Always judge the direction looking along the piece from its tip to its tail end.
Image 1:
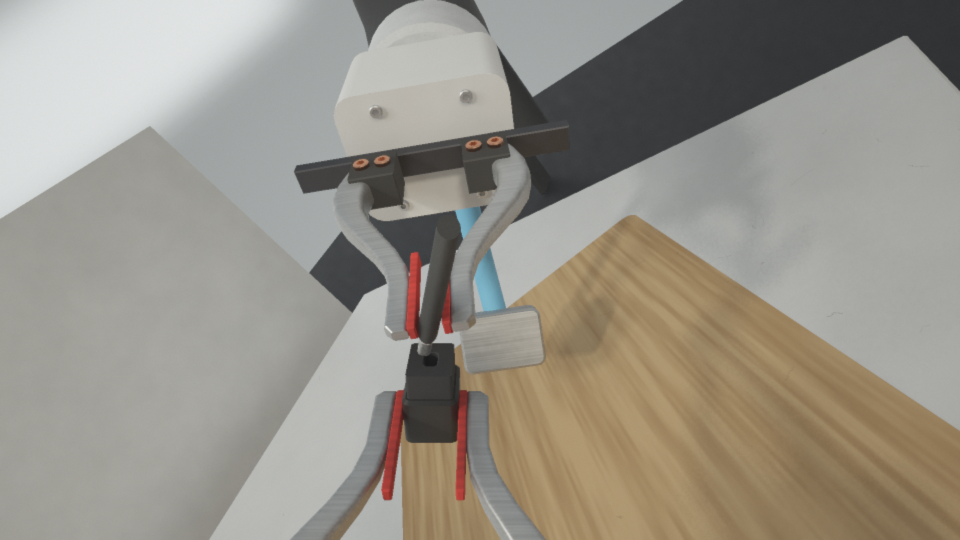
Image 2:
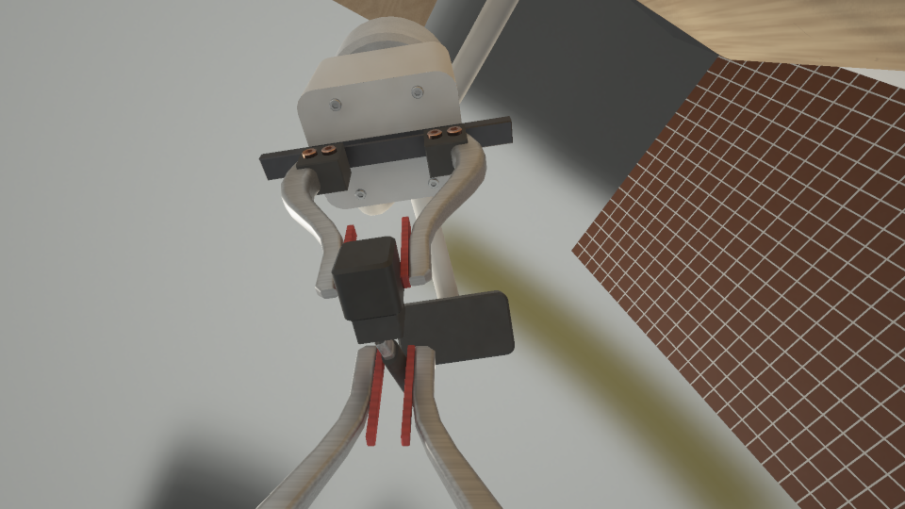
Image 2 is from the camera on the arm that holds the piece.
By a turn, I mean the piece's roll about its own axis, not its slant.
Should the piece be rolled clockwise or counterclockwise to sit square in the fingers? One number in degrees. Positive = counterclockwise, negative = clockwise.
-3.5
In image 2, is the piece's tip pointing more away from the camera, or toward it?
toward
